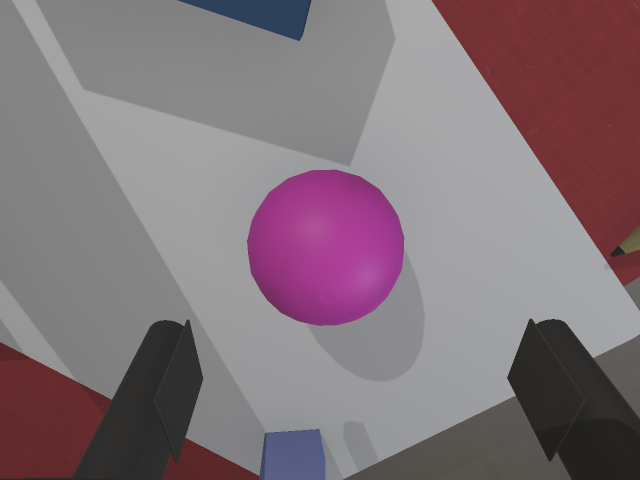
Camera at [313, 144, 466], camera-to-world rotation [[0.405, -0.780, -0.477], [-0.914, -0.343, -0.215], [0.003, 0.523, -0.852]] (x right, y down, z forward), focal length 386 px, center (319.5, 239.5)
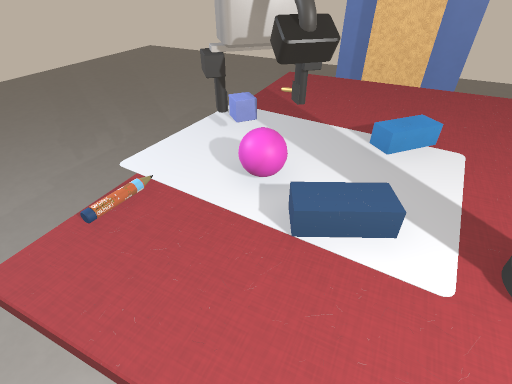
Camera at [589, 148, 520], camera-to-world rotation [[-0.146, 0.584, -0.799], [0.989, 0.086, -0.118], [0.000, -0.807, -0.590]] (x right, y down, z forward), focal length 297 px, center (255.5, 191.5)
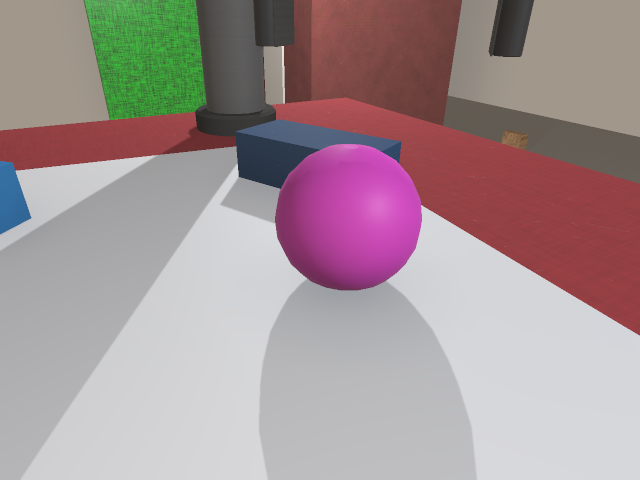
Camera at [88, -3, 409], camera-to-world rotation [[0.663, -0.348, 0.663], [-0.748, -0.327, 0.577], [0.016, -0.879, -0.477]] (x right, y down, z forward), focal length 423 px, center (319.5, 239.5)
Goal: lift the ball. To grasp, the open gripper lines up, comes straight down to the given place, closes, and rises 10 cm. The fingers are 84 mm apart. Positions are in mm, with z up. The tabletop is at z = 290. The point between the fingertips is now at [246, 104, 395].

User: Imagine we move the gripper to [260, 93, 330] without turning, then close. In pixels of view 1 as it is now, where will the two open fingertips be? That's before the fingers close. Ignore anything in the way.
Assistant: [276, 210] and [489, 210]

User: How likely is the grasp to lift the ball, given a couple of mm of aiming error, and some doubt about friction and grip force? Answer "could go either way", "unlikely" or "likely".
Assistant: unlikely
